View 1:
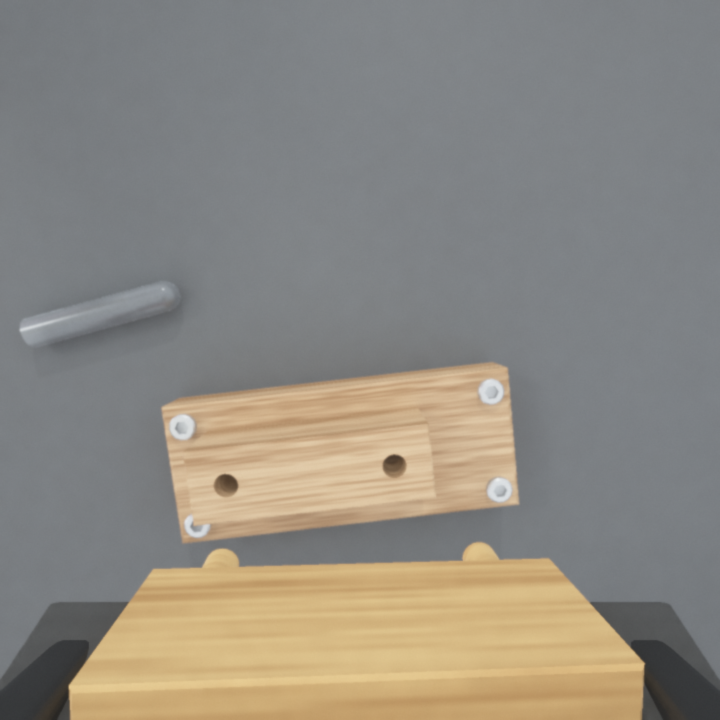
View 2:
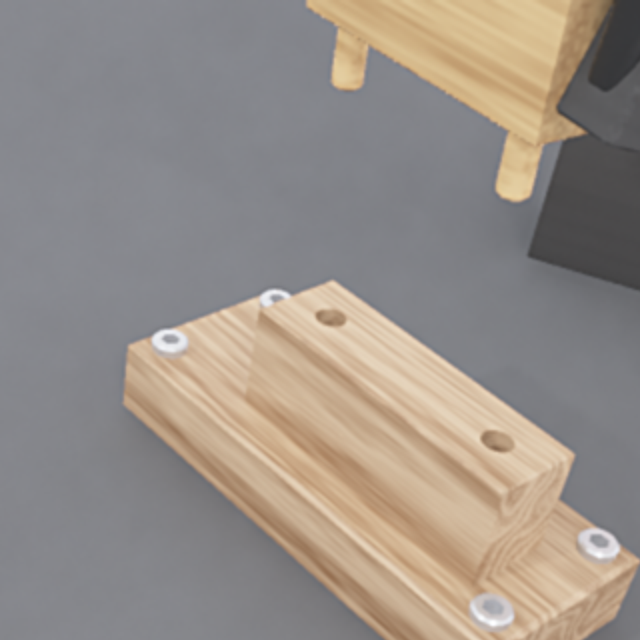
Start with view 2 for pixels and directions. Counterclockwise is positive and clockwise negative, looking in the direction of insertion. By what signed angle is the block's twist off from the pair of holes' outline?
-6°
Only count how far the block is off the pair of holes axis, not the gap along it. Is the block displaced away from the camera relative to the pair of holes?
Yes
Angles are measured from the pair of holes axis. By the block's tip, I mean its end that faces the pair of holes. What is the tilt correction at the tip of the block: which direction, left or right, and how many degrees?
Left, 2°
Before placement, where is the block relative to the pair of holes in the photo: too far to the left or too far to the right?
It's too far to the left.
